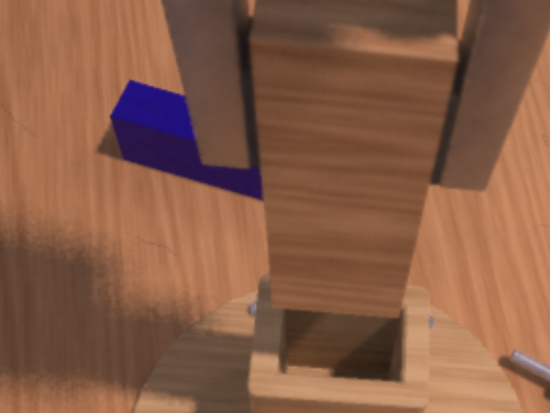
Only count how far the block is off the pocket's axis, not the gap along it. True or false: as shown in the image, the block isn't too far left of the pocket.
False
